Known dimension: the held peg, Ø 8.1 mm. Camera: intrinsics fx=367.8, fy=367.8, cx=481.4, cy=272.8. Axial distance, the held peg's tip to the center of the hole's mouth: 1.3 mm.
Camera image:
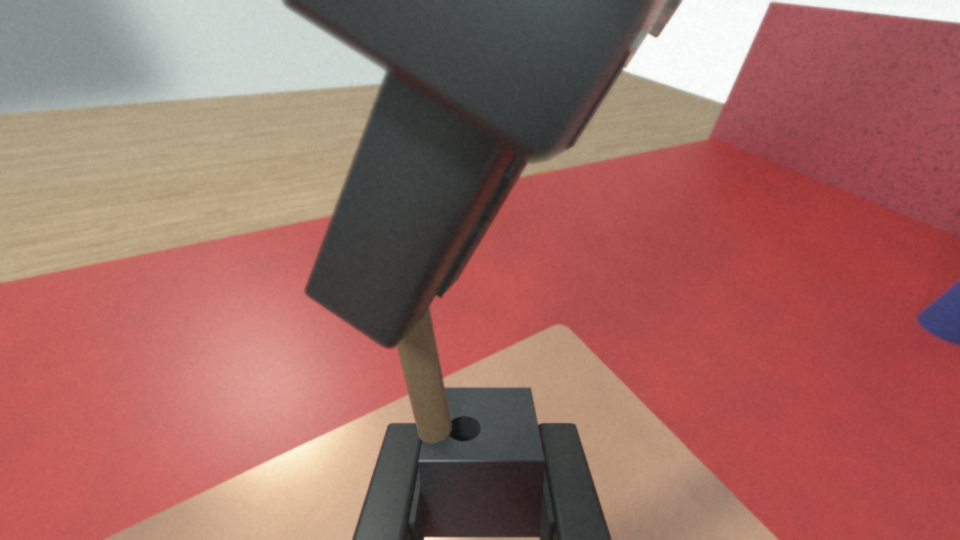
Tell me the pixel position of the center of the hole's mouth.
(463, 428)
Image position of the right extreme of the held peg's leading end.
(451, 426)
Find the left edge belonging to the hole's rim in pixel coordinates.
(446, 429)
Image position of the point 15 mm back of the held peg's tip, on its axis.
(424, 380)
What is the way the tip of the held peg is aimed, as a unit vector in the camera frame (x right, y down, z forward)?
[0.10, 0.90, 0.43]
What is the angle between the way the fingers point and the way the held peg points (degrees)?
35
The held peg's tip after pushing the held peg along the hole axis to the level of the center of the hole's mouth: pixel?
(435, 433)
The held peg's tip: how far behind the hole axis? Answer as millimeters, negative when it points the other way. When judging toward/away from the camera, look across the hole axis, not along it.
-1
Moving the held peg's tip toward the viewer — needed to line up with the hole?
no
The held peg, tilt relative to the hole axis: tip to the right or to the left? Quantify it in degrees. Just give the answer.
6° right
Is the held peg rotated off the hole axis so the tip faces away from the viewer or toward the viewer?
away
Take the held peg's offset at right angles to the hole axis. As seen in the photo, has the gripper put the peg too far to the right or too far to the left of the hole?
It has put it too far to the left.
